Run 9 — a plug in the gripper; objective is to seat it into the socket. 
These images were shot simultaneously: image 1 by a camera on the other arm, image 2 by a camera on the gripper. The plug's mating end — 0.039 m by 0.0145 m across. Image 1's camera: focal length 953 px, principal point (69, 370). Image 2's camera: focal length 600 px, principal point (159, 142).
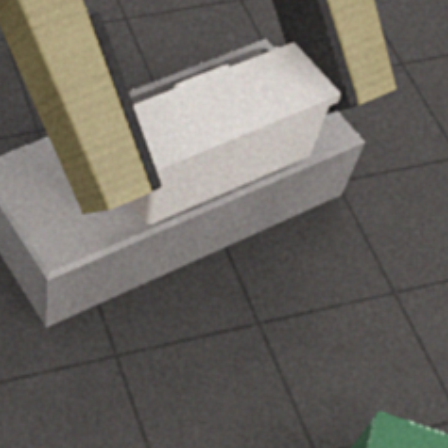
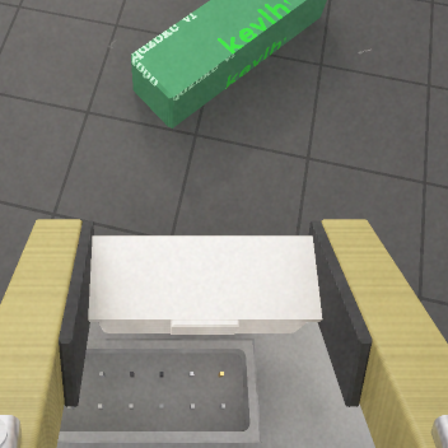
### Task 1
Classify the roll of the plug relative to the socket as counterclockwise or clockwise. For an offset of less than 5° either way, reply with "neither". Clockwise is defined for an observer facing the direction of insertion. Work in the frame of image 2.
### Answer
neither
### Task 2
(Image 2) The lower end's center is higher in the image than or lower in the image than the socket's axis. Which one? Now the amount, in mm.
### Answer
17 mm higher
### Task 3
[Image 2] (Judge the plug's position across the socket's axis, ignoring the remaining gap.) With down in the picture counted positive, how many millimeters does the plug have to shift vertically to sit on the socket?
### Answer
17 mm
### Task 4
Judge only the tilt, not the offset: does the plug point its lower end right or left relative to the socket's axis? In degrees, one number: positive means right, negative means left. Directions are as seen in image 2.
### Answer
0.0
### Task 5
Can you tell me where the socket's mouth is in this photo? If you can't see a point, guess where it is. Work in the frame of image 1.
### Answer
(206, 98)
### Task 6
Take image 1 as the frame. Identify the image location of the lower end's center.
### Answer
(211, 164)
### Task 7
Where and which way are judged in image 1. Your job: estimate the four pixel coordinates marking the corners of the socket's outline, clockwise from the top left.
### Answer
(107, 106), (264, 45), (303, 90), (145, 155)
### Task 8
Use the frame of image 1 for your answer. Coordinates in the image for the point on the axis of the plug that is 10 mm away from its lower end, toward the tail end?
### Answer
(220, 128)
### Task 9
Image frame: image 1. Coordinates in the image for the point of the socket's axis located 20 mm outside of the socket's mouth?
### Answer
(224, 22)
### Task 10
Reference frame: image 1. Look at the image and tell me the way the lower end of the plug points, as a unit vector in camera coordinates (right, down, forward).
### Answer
[-0.04, 0.48, 0.88]
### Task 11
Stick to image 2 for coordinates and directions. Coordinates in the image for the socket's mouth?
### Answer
(146, 388)
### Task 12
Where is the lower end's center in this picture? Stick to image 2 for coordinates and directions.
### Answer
(198, 296)
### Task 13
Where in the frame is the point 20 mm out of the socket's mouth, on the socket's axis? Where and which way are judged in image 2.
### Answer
(144, 379)
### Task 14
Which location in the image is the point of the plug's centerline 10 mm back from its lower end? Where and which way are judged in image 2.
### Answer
(201, 285)
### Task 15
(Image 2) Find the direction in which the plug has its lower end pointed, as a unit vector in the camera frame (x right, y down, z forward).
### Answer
[0.00, 0.44, 0.90]
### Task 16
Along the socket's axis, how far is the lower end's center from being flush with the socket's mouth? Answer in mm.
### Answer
3 mm
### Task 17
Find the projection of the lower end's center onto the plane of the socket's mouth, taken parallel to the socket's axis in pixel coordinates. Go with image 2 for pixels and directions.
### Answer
(197, 299)
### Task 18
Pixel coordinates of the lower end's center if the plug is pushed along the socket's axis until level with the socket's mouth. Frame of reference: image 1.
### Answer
(209, 172)
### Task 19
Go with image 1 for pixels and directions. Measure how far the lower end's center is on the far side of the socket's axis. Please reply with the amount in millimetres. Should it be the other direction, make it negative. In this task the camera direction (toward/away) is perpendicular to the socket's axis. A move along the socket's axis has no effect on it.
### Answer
-20
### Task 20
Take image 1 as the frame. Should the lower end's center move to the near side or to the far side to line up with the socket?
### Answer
Far side
